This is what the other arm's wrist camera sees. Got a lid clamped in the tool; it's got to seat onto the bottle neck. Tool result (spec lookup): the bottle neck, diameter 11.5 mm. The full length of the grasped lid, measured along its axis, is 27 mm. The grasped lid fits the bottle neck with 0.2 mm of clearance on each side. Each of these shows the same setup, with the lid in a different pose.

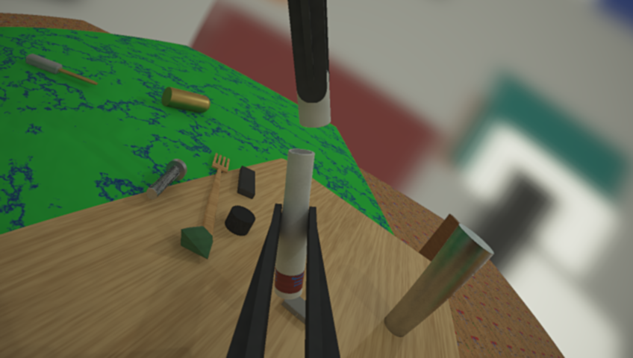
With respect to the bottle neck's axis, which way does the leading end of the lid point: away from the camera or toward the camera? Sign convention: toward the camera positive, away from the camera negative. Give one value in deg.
-16
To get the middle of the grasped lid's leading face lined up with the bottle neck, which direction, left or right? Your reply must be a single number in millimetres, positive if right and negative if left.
-4.8
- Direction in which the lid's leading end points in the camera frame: [0.06, 0.84, 0.54]
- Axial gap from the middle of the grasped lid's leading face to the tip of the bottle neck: 10.5 mm

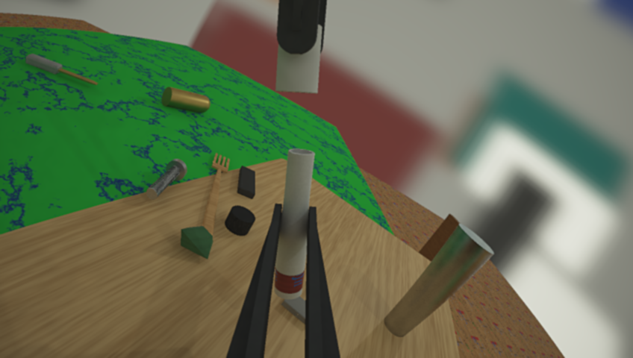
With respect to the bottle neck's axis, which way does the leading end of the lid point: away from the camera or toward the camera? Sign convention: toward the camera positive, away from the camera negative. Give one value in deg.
0
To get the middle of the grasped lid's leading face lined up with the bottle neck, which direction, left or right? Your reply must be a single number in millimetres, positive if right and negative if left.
4.6
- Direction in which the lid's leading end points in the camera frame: [-0.07, 0.95, 0.29]
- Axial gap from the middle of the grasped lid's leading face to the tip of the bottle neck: 25.0 mm

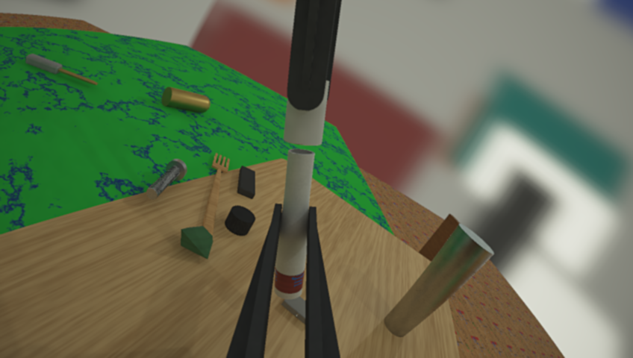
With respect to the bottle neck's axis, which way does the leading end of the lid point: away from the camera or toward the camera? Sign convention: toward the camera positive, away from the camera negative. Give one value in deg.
0
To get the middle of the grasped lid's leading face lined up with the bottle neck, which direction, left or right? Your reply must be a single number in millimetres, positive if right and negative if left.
0.0
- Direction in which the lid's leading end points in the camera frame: [-0.11, 0.95, 0.29]
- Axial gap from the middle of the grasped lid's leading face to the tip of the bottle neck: 4.3 mm
